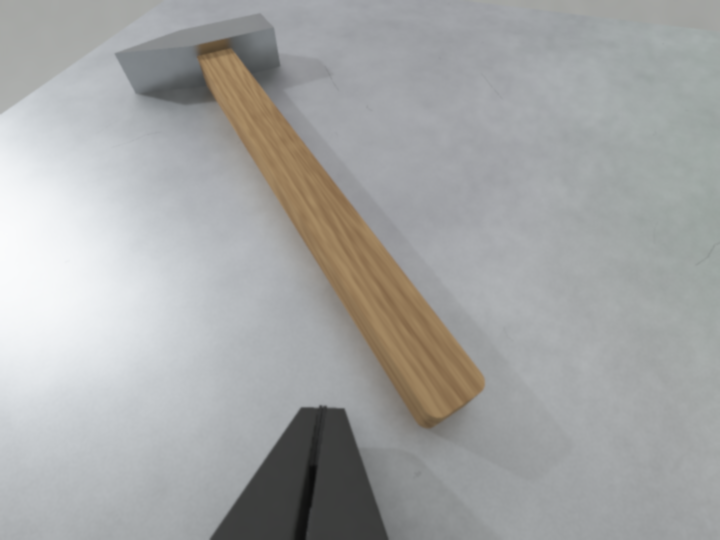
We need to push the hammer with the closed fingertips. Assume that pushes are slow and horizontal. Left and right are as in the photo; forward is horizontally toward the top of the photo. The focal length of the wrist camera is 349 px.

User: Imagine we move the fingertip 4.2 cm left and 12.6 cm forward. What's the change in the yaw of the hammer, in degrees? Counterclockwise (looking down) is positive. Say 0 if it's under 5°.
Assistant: 0

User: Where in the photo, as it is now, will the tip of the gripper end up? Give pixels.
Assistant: (255, 157)
